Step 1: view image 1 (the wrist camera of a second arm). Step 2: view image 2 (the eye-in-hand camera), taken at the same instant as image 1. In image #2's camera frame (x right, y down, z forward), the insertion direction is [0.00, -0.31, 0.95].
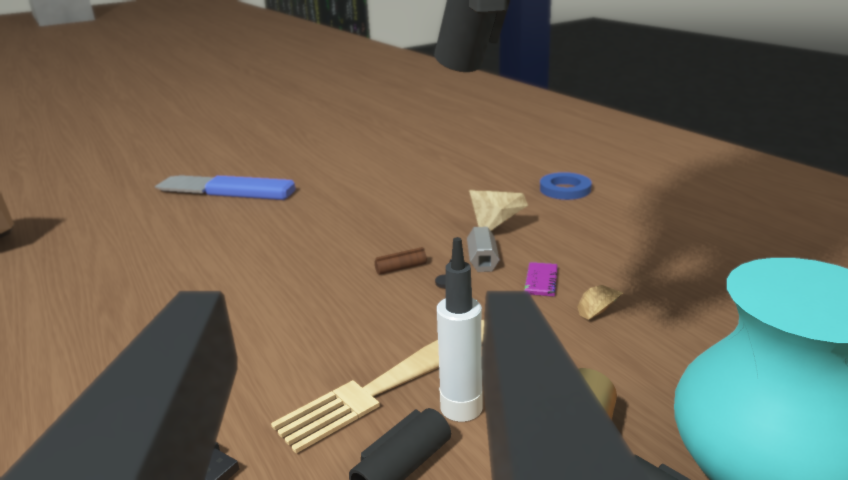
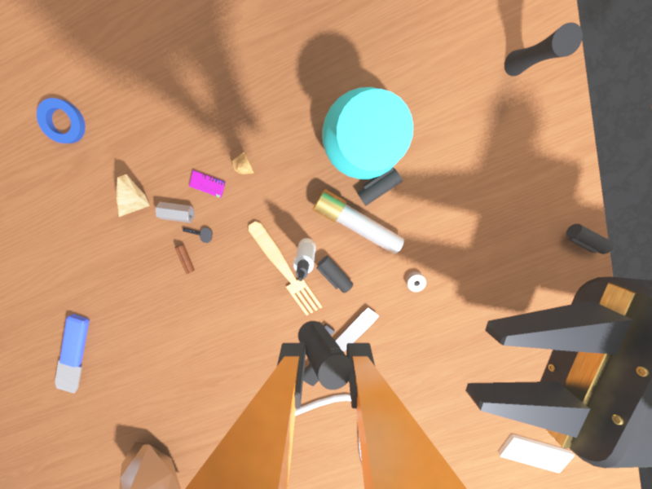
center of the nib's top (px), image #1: (457, 239)
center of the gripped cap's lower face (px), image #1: (457, 60)
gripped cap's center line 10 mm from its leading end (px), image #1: (466, 27)
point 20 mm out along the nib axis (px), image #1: (455, 185)
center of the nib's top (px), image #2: (300, 279)
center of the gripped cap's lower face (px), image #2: (311, 333)
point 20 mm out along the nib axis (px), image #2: (297, 293)
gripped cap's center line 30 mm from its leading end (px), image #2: (329, 362)
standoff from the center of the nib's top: 63.0 mm
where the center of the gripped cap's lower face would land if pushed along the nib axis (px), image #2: (315, 280)
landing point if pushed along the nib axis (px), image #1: (462, 253)
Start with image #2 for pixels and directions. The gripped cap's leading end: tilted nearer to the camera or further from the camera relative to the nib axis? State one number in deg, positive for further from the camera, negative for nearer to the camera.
15
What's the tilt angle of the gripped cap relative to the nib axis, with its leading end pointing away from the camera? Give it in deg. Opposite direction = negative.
15
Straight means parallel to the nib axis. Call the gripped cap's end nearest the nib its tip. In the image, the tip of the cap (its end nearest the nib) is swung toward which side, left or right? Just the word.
left
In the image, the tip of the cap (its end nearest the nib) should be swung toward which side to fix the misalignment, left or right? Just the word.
right
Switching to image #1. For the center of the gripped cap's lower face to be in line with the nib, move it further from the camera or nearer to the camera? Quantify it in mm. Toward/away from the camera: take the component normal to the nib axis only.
further, 10.6 mm
